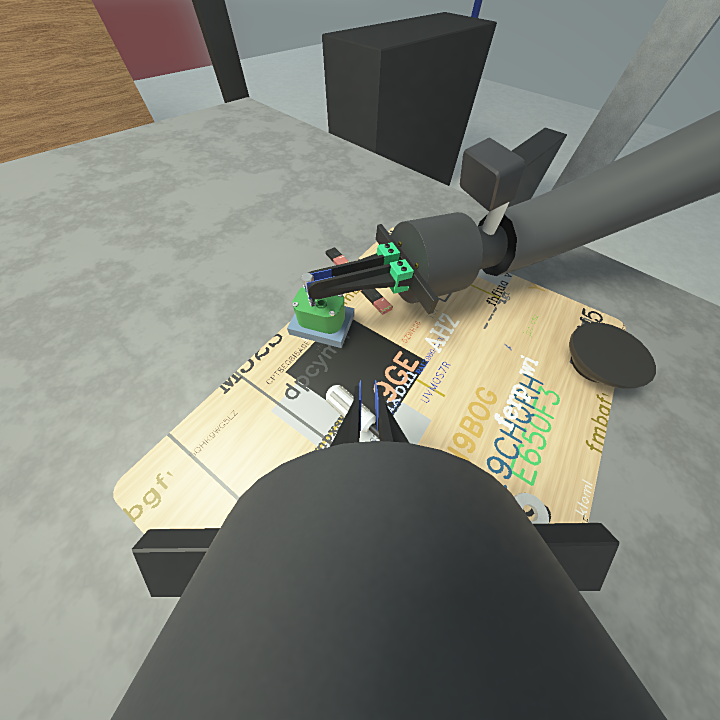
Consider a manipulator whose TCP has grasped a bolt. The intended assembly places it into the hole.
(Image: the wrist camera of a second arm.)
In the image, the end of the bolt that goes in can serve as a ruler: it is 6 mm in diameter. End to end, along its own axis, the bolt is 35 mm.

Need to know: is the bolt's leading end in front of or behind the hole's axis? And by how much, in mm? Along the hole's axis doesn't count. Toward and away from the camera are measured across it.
1.2 mm in front
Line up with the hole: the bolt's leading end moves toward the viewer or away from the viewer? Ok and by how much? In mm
1.2 mm away
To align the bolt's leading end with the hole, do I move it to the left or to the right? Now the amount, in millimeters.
8.4 mm right
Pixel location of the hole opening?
(321, 302)
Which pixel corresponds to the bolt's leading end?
(312, 304)
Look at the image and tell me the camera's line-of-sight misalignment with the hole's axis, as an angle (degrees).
44
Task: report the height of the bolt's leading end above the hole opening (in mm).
0.1
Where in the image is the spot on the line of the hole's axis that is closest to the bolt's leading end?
(321, 302)
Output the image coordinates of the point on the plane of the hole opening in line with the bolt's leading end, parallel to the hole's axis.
(312, 304)
